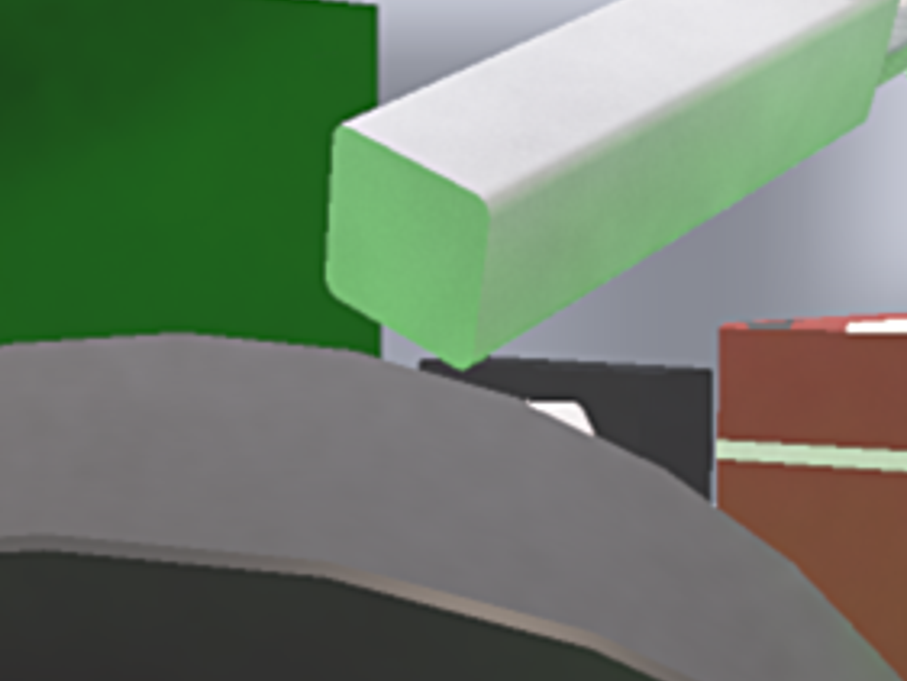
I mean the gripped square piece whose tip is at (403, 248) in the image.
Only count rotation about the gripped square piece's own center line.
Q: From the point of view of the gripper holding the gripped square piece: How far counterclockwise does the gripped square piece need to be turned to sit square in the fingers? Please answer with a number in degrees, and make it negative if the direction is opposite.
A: 19.8

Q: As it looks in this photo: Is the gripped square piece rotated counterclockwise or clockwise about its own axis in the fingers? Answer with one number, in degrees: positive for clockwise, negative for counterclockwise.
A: -19.8

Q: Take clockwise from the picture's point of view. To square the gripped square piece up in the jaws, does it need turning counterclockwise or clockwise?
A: clockwise
